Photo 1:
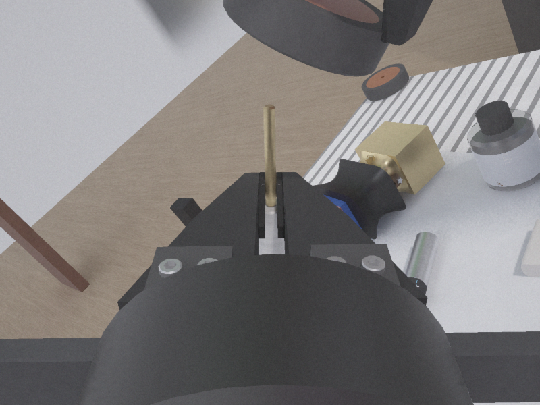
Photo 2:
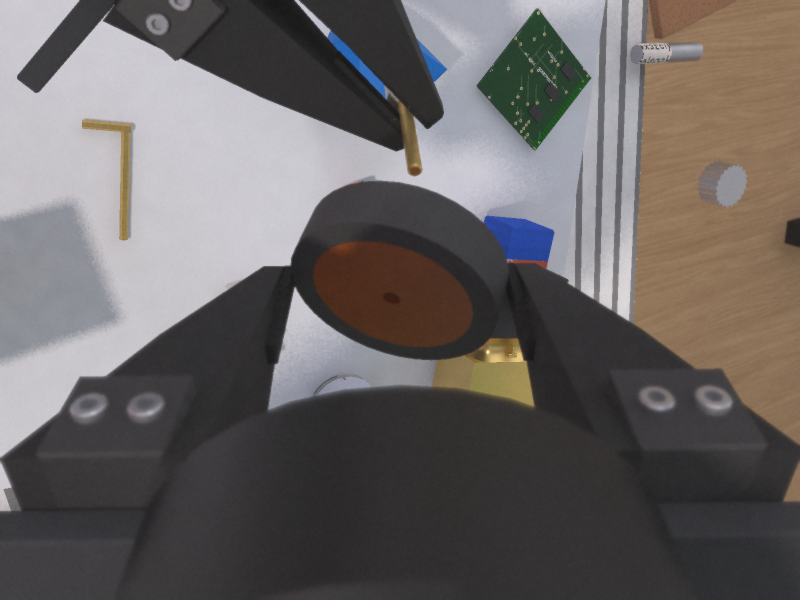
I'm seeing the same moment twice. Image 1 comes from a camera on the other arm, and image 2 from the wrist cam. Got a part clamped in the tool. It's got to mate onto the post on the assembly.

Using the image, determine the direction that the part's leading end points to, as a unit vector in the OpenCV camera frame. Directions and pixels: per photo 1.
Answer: [-0.37, 0.75, 0.55]
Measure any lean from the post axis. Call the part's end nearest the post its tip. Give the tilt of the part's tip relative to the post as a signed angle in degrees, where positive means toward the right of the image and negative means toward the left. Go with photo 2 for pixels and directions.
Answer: +21°
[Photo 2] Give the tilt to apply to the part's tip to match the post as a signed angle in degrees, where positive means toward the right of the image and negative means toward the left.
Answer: -21°
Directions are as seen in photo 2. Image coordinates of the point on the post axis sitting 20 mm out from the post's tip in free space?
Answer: [422, 219]
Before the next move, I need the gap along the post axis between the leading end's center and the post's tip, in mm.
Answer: 19.4
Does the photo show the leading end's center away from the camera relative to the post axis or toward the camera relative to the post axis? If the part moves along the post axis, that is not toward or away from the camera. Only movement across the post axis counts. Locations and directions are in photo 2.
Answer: Away
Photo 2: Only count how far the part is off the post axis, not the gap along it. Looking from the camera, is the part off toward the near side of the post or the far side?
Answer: Far side
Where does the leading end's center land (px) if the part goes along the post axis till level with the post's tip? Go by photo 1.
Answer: [299, 98]
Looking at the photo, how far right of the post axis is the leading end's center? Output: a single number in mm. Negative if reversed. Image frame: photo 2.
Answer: -4.6
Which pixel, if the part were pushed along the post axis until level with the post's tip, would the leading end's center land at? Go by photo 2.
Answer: [401, 207]
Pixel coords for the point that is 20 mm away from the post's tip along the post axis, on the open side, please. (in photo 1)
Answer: [268, 38]
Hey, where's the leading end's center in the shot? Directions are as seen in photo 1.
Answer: [300, 35]
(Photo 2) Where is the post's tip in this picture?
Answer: [415, 171]
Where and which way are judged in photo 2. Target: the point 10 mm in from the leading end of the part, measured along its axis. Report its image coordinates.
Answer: [395, 287]
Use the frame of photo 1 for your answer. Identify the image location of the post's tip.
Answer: [269, 105]
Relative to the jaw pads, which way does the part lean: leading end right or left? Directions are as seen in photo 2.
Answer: Right
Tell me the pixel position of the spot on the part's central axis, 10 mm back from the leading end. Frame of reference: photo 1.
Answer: [314, 2]
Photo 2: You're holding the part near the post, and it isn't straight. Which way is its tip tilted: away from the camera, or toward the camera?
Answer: toward
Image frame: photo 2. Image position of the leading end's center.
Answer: [407, 255]
